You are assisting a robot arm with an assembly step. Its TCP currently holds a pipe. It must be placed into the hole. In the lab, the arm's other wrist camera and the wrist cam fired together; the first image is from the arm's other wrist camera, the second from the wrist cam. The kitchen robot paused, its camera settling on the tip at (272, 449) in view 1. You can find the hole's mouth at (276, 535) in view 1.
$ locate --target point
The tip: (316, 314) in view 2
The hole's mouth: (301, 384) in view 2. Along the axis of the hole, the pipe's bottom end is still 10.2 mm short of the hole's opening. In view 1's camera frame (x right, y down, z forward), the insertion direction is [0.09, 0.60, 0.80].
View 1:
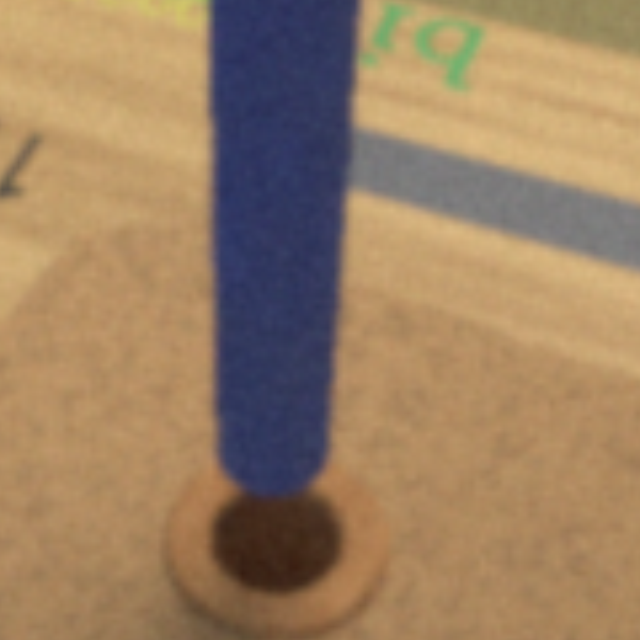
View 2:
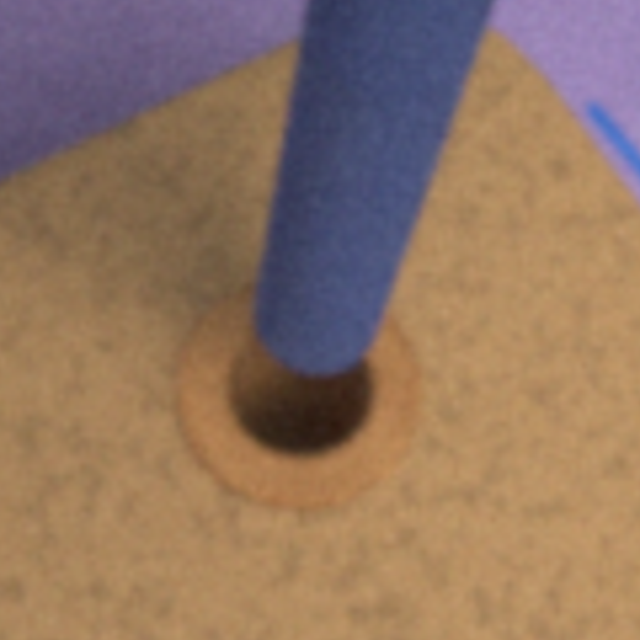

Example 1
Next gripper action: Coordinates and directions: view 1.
It's lined up and straight, so guide it straight in.

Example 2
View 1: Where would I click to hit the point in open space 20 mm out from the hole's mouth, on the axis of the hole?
(281, 346)

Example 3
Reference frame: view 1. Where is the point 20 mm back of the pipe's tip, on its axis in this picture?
(278, 229)

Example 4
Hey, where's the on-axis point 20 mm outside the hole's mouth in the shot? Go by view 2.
(337, 251)

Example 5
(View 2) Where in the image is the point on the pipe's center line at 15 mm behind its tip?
(347, 198)

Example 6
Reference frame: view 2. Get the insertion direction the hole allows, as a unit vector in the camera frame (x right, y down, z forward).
[-0.24, 0.40, 0.89]

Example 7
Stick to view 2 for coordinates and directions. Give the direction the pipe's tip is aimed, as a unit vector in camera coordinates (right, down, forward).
[-0.24, 0.40, 0.89]

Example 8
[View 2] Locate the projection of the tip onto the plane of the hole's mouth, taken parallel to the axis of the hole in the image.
(300, 376)

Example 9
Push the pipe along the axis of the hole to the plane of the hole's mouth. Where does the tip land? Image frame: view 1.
(270, 539)
